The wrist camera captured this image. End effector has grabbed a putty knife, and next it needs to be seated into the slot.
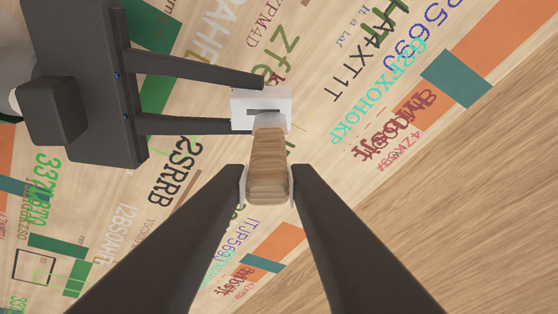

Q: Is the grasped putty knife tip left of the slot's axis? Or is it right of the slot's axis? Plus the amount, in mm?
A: right, 5.5 mm

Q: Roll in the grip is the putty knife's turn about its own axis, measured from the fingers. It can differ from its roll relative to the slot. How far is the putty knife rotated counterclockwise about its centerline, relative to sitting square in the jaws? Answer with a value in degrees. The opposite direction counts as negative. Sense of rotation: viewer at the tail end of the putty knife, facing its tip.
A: 2

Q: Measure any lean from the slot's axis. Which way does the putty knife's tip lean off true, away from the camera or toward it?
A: Away

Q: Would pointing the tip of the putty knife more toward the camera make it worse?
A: No

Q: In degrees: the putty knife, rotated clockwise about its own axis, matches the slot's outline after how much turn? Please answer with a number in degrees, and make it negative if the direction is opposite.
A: 2
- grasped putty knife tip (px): (270, 112)
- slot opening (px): (263, 112)
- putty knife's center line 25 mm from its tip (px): (270, 123)
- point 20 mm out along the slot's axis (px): (261, 122)
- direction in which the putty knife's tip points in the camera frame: [-0.01, -0.41, 0.91]
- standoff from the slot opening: 1.0 mm
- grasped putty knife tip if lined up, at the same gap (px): (262, 112)
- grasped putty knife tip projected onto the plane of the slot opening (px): (270, 112)
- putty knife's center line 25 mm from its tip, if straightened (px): (269, 125)
